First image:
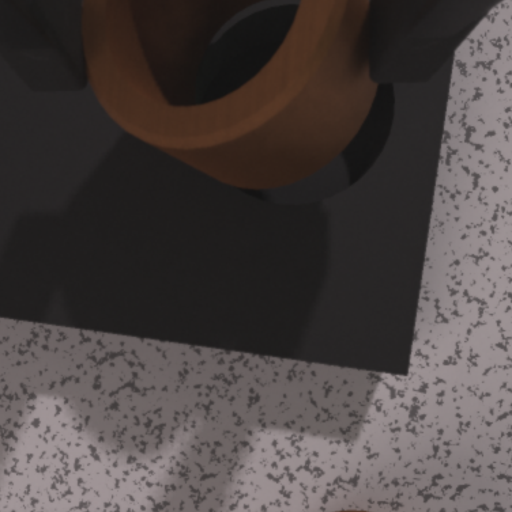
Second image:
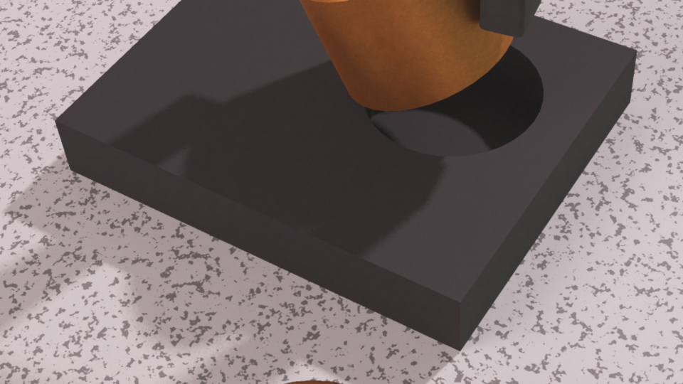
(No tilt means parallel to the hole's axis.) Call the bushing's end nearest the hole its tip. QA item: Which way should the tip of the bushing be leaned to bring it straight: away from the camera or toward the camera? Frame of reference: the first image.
The tip should be leaned 6° toward the camera.
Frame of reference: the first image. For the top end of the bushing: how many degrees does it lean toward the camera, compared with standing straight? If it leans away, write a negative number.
+6°
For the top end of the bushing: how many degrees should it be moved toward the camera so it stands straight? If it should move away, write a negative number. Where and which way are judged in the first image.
-6°
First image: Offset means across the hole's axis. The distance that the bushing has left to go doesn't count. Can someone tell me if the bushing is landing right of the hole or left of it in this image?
It's landing left of it.
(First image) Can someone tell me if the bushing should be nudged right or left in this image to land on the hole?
It should be nudged right.
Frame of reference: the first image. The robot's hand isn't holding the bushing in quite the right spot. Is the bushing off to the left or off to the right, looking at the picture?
It's off to the left.
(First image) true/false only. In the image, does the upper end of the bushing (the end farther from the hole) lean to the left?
true
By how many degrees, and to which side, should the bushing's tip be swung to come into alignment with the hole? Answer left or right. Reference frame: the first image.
21 degrees, left
